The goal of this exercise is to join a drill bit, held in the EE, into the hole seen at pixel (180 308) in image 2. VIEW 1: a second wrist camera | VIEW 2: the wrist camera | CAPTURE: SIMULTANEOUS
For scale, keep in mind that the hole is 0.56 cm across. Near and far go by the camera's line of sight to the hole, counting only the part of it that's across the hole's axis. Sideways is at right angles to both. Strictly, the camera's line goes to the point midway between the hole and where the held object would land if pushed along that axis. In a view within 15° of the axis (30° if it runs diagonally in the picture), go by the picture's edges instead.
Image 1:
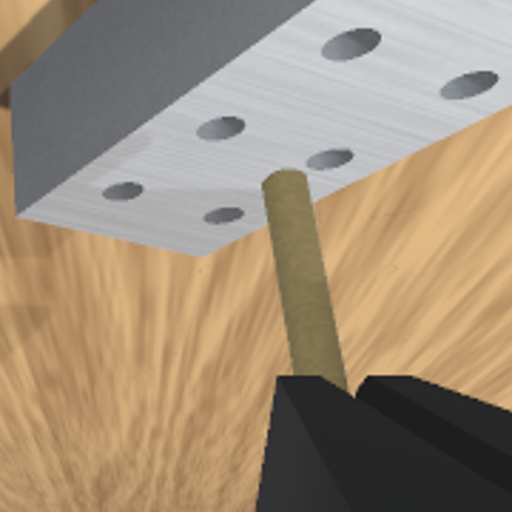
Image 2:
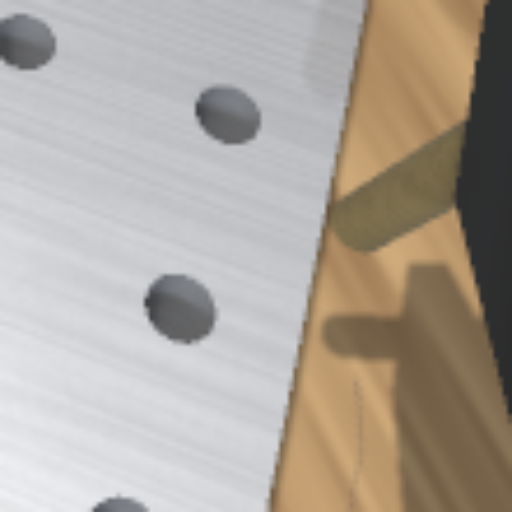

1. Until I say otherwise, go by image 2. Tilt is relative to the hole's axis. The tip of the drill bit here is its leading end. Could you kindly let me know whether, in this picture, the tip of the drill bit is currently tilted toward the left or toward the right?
The tip is tilted toward the left.
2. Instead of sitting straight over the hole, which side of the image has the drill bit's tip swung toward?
Left
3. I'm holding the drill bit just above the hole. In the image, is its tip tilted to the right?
No
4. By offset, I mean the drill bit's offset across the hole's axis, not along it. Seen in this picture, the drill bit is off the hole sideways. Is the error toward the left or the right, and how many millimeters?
Toward the right, 8.9 mm
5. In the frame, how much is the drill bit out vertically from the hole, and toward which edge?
0.7 mm, toward the top edge
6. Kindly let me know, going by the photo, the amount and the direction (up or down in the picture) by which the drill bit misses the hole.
Up, 0.7 mm
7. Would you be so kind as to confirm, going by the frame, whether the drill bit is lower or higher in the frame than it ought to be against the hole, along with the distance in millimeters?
Higher, 0.7 mm
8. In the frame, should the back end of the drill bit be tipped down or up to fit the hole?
up
